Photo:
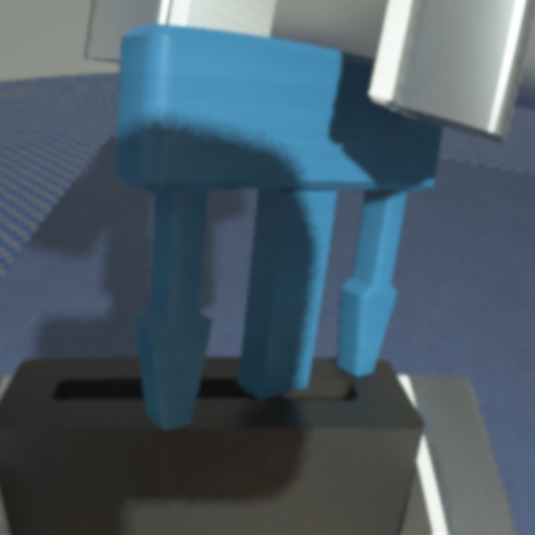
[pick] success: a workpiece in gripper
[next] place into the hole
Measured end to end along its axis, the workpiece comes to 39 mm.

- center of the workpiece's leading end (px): [272, 388]
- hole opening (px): [205, 388]
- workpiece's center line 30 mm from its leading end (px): [304, 131]
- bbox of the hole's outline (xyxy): [49, 379, 360, 400]
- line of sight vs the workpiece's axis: 63 deg
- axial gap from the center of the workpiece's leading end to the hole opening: 1.1 mm
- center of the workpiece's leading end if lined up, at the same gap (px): [205, 379]
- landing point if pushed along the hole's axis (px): [271, 397]
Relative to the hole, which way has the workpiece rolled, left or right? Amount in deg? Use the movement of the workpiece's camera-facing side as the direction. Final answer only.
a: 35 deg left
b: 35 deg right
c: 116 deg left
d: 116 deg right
b
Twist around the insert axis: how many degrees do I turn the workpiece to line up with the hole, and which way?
35°, clockwise
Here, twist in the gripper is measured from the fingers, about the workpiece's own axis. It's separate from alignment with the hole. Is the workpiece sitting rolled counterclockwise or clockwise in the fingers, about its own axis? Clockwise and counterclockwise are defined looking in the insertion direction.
clockwise
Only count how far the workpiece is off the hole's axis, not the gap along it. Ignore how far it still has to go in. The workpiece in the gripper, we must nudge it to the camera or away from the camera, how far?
Away from the camera, 1.8 mm.
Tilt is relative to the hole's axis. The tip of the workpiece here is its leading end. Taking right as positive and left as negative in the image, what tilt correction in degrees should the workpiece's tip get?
4°
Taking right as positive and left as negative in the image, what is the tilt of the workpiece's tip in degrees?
-4°
